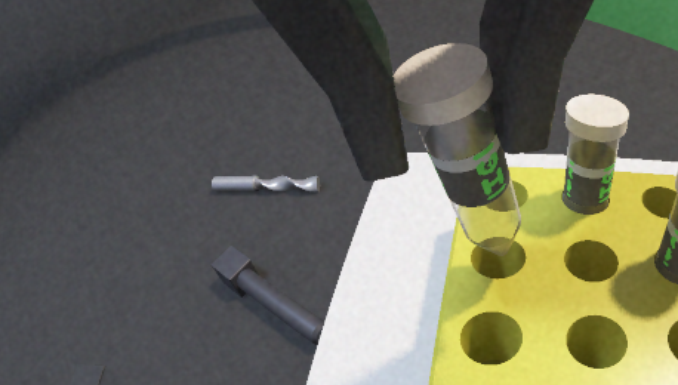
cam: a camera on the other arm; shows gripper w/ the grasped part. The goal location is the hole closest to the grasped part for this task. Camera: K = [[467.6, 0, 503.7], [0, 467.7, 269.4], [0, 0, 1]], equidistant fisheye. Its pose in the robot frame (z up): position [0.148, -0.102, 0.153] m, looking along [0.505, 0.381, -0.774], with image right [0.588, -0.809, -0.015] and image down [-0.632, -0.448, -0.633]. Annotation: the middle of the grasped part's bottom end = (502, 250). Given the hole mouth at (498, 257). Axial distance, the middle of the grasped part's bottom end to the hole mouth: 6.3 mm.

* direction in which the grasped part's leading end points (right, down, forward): [0.18, 0.49, 0.85]
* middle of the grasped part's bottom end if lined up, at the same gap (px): (497, 243)
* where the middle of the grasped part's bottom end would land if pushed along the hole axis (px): (502, 264)
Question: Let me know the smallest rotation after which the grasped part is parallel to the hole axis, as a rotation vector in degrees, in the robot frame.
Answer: [2, 13, 0]
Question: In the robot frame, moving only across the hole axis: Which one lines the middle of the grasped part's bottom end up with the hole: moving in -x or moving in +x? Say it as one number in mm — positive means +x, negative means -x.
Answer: 1.5
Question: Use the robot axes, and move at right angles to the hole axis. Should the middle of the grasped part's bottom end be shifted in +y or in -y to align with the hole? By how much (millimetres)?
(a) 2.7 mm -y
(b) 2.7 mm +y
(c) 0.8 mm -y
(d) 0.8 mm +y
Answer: b
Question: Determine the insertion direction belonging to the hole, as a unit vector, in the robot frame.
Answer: [0.00, 0.00, -1.00]
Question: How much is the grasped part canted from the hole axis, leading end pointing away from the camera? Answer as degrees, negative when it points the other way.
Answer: 9
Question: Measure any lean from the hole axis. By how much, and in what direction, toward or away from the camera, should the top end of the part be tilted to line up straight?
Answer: 9° away from the camera
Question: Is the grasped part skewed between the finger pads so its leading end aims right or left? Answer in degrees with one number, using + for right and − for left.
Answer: 12
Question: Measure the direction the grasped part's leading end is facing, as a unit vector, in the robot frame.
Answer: [0.23, -0.04, -0.97]
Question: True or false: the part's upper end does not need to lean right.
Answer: false
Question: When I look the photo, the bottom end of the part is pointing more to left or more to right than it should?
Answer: right
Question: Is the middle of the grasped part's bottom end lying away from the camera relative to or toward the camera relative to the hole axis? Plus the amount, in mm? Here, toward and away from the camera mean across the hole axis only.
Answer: toward, 2.9 mm
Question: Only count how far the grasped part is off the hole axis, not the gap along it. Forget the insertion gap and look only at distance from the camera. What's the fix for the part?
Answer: Move it away from the camera.
